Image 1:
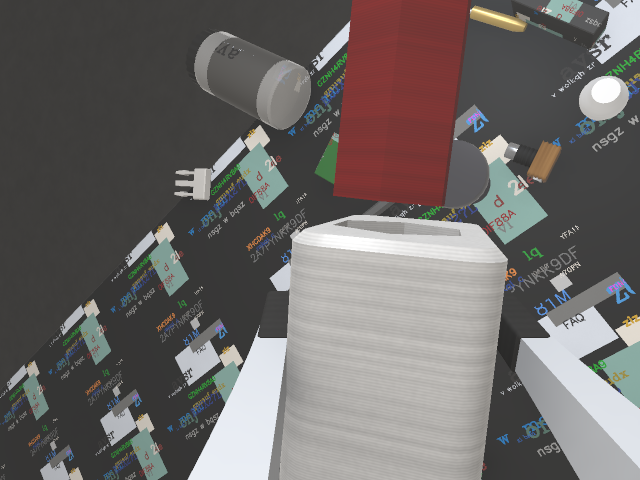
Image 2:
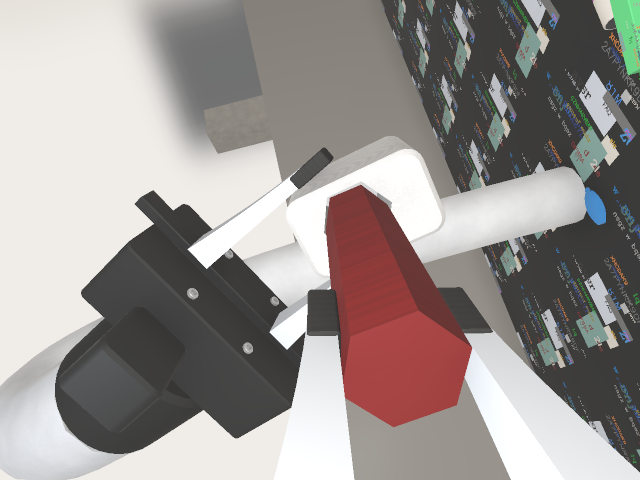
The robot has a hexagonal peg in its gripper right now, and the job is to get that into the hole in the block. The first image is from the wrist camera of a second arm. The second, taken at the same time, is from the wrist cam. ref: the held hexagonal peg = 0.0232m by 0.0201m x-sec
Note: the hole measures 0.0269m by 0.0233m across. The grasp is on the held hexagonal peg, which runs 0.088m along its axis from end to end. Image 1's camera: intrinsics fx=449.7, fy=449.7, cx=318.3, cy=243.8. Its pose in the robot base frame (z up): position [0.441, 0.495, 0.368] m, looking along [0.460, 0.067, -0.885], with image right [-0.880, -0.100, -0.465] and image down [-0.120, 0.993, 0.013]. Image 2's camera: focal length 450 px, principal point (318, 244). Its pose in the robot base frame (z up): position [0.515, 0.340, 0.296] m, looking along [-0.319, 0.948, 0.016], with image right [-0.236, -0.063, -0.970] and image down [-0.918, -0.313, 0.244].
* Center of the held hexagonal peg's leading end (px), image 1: (390, 201)
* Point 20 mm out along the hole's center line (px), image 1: (407, 122)
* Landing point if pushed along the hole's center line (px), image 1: (388, 226)
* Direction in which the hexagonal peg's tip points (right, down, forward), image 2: [-0.01, -0.35, 0.94]

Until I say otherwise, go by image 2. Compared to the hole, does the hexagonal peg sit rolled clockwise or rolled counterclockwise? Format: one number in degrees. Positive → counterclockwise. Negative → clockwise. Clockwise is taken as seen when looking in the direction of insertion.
-2
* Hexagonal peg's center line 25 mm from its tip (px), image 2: (363, 241)
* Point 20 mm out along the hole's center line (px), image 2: (361, 235)
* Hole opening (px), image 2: (357, 217)
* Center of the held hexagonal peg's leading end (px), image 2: (356, 216)

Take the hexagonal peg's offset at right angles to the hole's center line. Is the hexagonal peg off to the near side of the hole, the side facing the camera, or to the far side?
near

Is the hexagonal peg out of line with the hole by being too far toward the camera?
Yes
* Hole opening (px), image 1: (398, 227)
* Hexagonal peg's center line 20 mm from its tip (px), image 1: (402, 95)
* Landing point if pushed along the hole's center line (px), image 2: (355, 213)
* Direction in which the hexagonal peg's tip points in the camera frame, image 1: [-0.10, 0.99, 0.13]

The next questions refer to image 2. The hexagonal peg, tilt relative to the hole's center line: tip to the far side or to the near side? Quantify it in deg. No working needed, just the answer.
Near side, 1°
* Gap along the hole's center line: 0.50 cm
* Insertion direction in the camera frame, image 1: [-0.06, 0.99, 0.14]
